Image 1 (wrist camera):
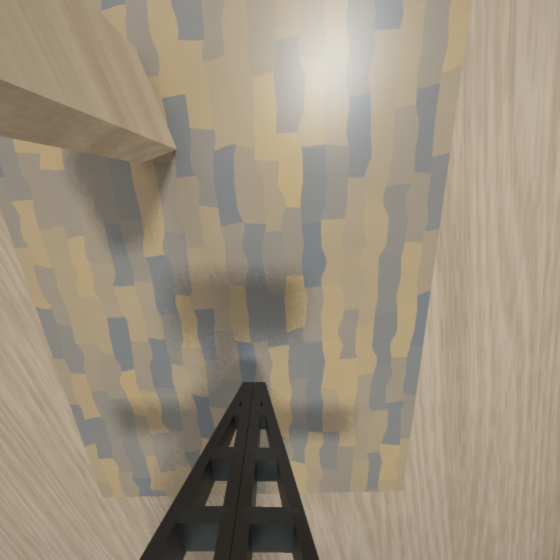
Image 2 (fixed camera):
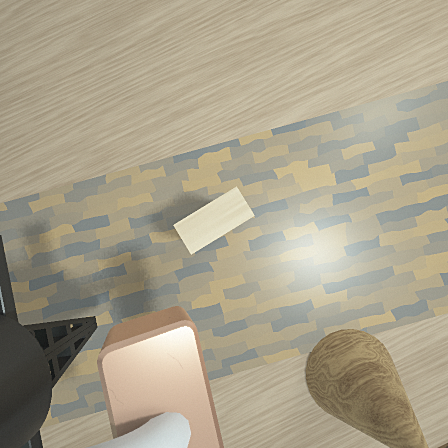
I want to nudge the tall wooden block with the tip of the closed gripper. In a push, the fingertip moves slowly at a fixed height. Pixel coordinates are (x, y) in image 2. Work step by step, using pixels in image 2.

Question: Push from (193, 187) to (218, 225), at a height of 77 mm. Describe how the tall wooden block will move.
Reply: Center of mass: (216, 223)
The push is 77 mm up, and the edge of the base is 9 mm past the center of mass.
Tipping takes table friction over about 0.1, and most tables have more.
Answer: It starts to tip over.
